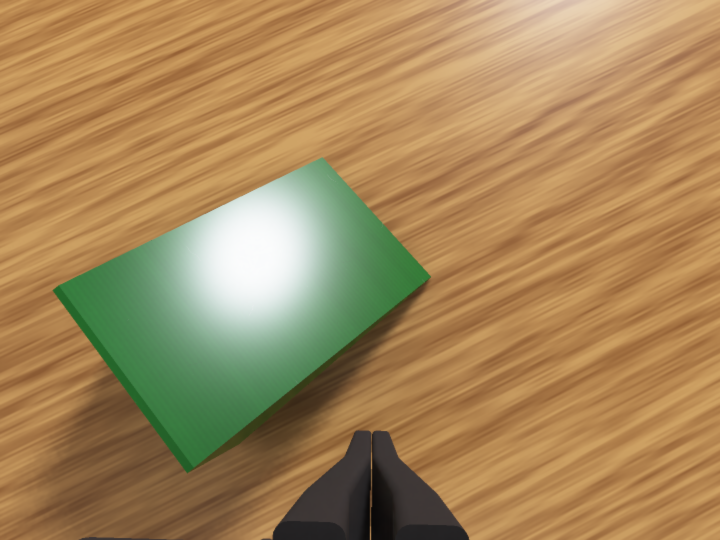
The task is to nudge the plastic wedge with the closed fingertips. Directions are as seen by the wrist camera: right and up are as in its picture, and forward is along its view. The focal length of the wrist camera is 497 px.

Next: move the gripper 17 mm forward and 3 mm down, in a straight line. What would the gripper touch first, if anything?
Nothing

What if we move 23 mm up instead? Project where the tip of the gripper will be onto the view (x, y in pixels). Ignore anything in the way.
[371, 389]
